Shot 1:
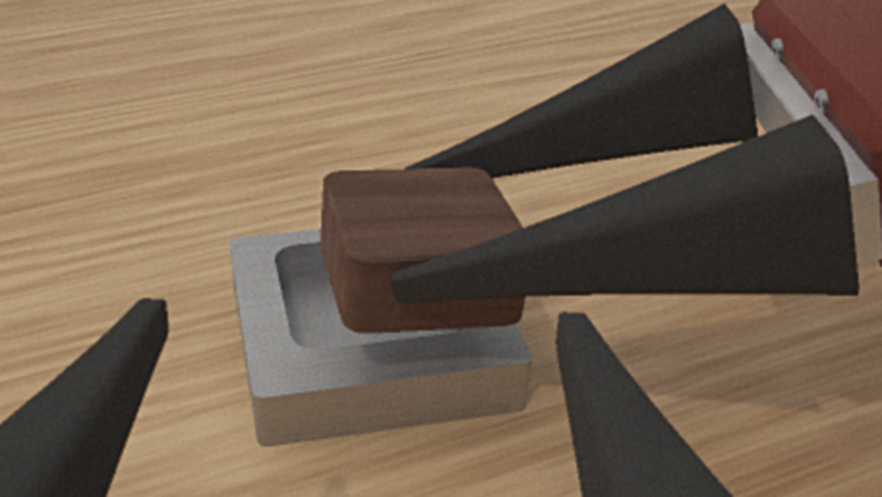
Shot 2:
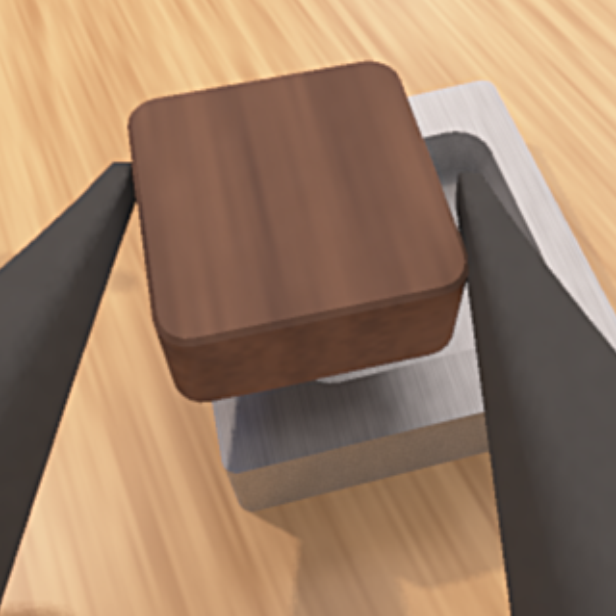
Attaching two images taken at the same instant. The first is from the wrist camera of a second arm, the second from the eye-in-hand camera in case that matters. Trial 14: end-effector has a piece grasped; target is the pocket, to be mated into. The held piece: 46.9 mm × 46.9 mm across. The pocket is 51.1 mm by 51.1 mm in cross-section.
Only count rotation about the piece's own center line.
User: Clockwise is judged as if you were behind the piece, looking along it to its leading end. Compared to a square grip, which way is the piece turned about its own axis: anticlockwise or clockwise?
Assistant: anticlockwise
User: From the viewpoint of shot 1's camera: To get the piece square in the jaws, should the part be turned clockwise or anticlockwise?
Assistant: clockwise
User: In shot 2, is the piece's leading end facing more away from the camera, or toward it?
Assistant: away
